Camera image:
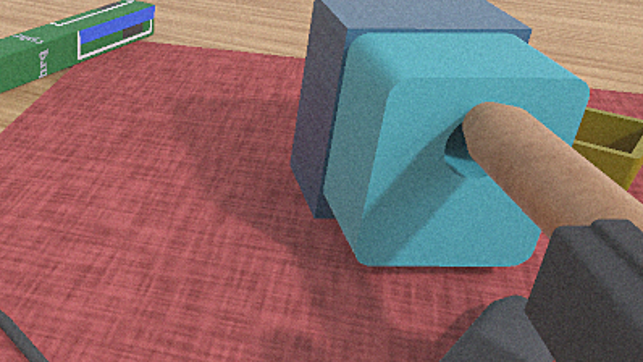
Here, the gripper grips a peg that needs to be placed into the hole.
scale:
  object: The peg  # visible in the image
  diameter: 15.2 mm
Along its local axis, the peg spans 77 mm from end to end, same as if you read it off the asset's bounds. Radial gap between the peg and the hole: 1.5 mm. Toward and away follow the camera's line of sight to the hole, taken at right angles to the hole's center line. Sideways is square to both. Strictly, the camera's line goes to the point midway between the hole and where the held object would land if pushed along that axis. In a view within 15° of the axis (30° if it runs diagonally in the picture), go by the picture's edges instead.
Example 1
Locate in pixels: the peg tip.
(483,121)

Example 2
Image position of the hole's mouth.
(481,146)

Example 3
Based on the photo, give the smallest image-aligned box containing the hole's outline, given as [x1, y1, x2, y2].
[444, 112, 519, 178]

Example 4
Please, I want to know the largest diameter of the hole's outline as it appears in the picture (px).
81

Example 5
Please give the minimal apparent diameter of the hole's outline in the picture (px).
60

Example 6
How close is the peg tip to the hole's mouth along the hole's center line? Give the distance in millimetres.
0.2 mm

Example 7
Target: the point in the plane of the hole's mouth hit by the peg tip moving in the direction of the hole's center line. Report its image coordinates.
(483,121)

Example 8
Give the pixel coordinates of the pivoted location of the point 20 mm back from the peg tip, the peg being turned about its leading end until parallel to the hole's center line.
(522,157)

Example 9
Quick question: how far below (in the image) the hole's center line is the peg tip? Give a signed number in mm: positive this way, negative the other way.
-4.3

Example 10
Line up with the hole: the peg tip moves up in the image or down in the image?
Down

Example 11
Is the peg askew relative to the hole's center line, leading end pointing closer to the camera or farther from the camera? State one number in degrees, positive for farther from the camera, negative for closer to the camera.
-0.6

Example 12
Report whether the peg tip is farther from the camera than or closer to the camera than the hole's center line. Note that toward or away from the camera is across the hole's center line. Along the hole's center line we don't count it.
Closer

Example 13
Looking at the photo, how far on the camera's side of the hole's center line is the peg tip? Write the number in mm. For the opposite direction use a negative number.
5.3

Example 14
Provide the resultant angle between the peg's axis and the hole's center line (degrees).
0.8
